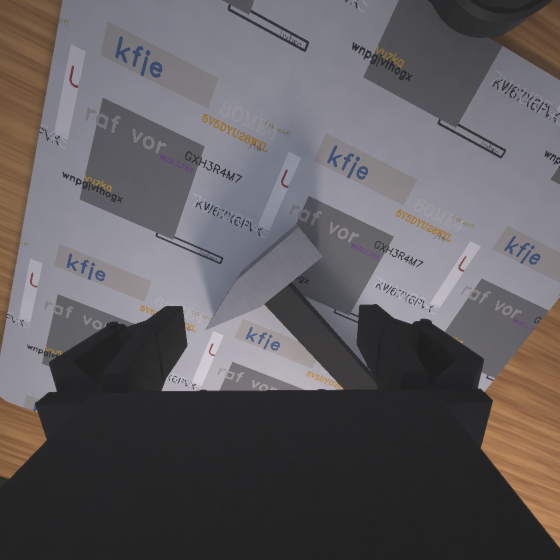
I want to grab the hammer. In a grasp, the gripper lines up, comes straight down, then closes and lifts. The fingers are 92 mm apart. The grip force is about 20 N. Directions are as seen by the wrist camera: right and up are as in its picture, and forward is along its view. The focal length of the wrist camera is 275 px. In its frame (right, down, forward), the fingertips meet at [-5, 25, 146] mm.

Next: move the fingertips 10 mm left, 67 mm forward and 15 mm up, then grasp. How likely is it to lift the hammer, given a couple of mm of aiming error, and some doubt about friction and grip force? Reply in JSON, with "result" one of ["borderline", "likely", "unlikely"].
{"result": "borderline"}

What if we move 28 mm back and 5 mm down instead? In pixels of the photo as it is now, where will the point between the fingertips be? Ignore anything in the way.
[269, 348]

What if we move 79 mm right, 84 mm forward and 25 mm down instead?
[368, 338]

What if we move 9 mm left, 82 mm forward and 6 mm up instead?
[263, 302]

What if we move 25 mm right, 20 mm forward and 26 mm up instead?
[313, 277]
